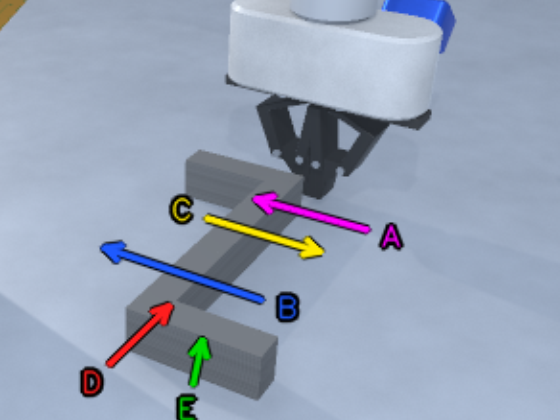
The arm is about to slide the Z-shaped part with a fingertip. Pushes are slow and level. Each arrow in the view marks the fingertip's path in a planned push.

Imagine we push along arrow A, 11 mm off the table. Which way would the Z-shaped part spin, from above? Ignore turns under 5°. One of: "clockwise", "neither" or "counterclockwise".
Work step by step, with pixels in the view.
The push goes from (366, 229) to (257, 199).
In the view, it goes mostly left.
The center of mass is at (223, 254).
The push's line passes above the center of mass.
Pushing left, above the center of mass, turns it counterclockwise.
Answer: counterclockwise
